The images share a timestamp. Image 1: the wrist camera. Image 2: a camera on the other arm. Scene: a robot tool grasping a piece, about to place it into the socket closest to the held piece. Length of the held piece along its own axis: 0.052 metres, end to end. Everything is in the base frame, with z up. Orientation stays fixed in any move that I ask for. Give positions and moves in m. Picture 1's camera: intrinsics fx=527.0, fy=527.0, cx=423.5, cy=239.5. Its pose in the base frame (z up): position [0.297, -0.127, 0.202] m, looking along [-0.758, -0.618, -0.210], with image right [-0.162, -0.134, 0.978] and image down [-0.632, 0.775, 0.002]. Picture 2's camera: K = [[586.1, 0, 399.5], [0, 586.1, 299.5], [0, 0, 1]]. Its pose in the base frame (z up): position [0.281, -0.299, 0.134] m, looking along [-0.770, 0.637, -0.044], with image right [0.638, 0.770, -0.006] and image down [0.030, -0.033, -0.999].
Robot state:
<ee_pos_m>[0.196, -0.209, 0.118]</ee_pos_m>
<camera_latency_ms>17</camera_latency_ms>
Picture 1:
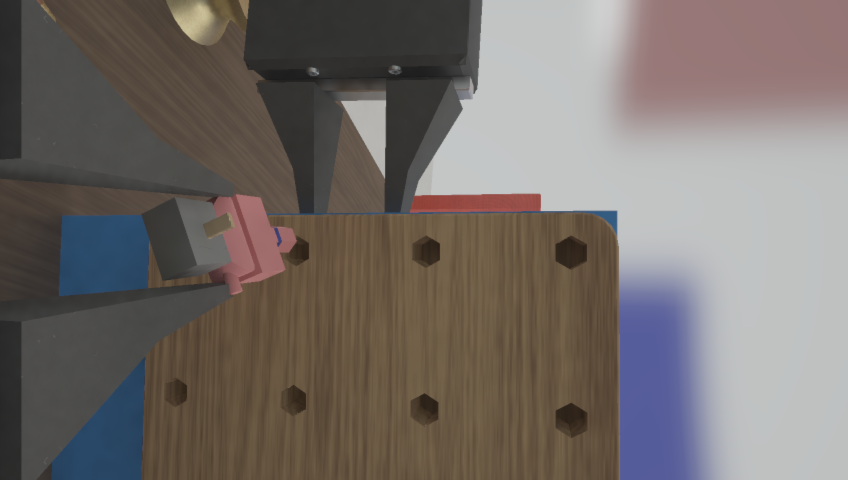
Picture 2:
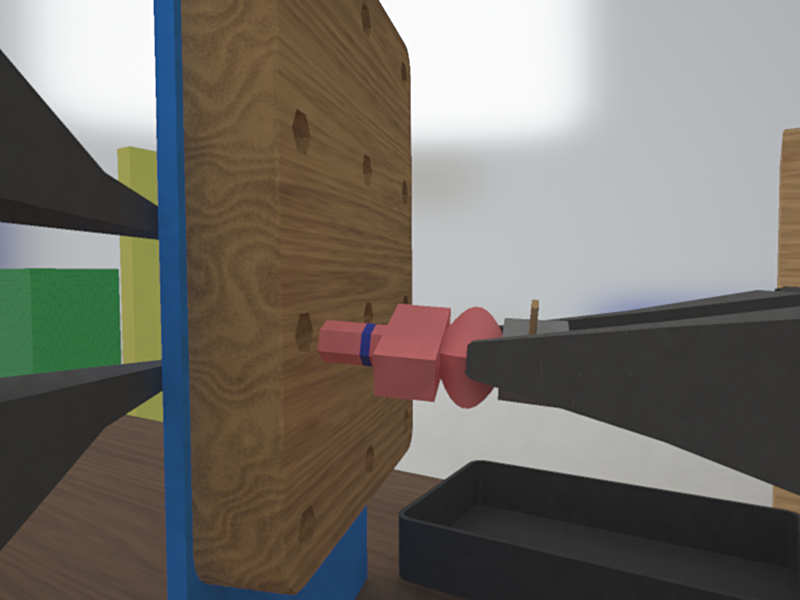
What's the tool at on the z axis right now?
0.118 m
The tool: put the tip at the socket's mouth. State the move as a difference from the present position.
[-0.007, -0.001, 0.001]
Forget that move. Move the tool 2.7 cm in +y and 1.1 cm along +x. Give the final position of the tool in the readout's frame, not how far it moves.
[0.207, -0.182, 0.118]
